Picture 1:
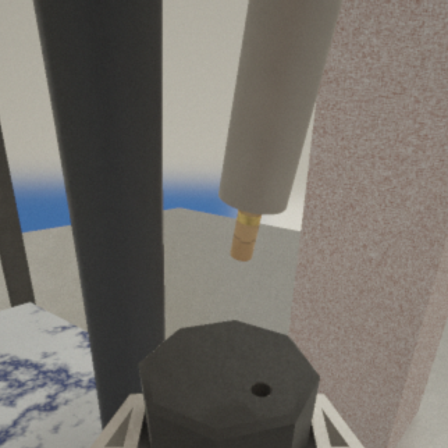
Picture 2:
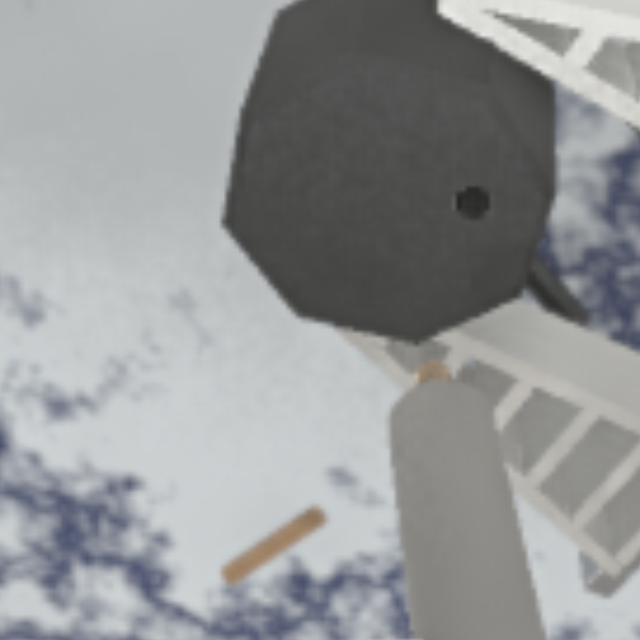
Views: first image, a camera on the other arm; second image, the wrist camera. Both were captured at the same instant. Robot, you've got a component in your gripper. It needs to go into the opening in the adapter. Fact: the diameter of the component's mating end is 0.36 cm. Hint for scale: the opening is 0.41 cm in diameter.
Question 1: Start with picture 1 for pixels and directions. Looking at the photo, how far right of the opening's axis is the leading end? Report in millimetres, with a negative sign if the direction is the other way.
-4.9

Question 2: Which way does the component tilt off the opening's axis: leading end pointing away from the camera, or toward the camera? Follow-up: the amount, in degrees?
Away, 4 deg

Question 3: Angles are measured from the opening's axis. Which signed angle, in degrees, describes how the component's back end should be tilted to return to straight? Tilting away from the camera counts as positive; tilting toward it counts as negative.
+4°

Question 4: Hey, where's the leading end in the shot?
(240, 255)

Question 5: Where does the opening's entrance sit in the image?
(261, 389)

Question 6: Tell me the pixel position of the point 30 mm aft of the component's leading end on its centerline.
(291, 19)

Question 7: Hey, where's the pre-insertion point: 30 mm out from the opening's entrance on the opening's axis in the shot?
(272, 243)

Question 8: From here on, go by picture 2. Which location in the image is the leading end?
(432, 374)

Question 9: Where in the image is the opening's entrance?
(473, 203)

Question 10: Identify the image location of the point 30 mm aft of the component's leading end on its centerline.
(465, 564)

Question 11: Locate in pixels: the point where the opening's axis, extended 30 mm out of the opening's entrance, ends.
(462, 359)

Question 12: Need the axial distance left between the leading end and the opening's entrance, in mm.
27.6 mm

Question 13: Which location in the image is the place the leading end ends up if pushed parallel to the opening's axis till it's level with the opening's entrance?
(446, 231)

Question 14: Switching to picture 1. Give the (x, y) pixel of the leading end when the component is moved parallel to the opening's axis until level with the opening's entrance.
(236, 386)

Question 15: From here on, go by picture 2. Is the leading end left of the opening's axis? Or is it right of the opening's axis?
Left

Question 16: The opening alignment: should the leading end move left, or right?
Right

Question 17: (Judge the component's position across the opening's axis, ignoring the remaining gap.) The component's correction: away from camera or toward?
Toward the camera.

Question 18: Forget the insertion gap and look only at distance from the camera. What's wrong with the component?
Too far from the camera.
